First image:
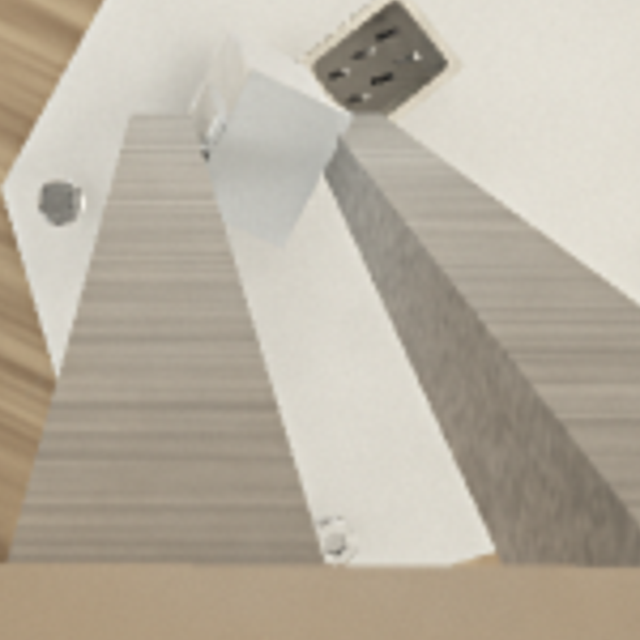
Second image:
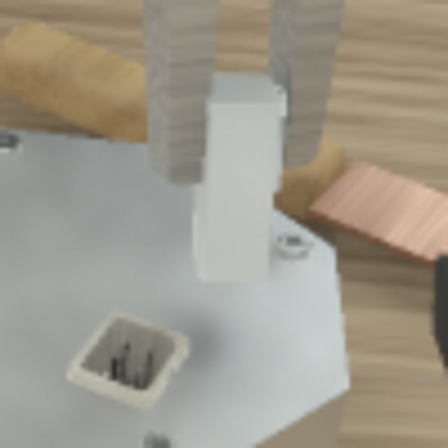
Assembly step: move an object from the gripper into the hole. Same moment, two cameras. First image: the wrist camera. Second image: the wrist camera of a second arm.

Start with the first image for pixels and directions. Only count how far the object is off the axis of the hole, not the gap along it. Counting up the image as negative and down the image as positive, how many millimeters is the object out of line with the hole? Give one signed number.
+4.8 mm

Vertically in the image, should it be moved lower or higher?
Higher

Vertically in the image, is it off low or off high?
Low

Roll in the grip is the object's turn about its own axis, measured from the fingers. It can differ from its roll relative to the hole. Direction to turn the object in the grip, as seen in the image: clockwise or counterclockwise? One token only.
counterclockwise

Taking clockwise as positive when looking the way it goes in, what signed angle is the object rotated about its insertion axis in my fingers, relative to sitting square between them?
25°

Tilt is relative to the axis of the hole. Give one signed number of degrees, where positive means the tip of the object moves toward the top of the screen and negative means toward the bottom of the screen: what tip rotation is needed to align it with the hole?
-16

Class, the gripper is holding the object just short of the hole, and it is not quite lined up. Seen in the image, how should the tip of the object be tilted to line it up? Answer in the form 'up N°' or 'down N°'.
down 16°

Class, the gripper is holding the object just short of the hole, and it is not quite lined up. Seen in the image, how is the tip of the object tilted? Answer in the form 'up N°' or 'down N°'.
up 16°

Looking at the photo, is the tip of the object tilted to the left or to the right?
To the right.

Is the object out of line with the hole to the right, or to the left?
left

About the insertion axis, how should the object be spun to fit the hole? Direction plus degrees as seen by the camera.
CW 26°

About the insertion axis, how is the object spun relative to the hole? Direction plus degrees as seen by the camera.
CCW 26°
